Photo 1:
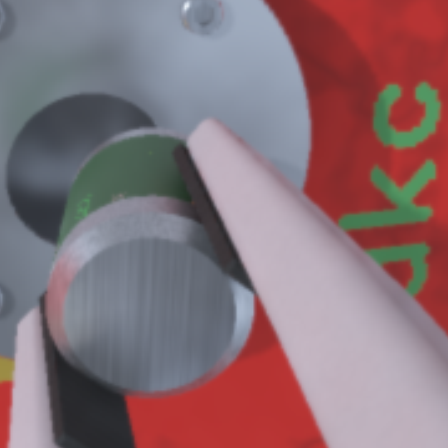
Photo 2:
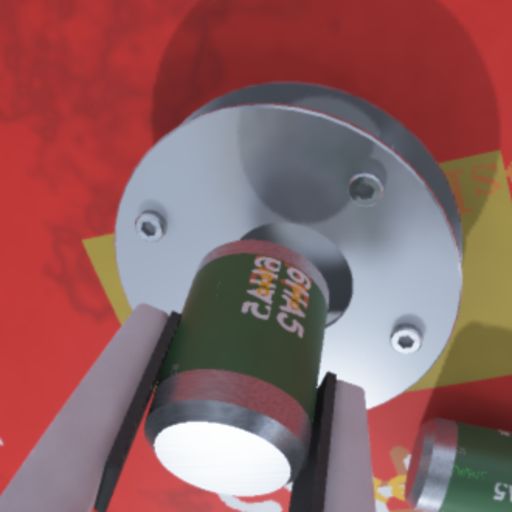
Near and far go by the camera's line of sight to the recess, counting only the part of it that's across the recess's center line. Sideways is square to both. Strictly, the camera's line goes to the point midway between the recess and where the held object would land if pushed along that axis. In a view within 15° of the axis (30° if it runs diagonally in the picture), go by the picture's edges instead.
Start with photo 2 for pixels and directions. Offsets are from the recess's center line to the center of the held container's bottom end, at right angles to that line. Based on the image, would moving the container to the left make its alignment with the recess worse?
Yes
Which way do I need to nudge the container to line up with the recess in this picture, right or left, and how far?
Right, 3.8 mm
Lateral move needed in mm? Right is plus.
3.8 mm
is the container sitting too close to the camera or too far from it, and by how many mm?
too close to the camera, 5.3 mm
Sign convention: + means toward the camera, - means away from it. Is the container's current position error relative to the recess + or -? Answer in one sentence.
The error is +.
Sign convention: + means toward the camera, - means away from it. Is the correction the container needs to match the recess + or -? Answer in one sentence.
The correction is -.
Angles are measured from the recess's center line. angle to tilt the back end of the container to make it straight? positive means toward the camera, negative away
+10°
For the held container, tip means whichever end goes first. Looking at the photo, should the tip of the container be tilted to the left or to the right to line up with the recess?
To the right.
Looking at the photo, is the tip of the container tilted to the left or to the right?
To the left.
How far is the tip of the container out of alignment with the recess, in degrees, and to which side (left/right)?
9 degrees, left
